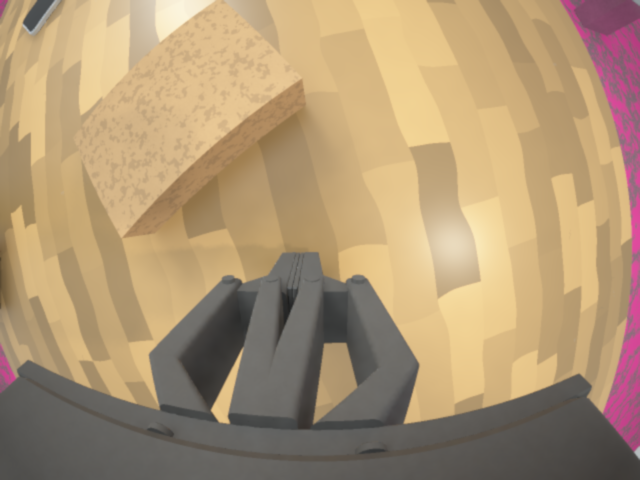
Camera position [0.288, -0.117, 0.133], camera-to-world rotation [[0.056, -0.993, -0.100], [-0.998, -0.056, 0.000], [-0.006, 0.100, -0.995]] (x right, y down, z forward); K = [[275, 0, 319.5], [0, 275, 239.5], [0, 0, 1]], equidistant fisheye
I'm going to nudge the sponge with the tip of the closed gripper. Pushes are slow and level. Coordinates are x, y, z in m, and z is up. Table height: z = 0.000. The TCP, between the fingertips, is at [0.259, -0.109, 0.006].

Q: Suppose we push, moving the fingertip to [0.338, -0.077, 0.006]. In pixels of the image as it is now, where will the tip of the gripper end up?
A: [246, 108]

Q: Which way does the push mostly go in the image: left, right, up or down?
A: up

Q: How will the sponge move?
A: It slides, and turns counterclockwise by about 25° (seen from above).

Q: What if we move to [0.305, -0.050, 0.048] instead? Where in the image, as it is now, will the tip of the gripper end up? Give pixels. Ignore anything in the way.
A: [140, 159]
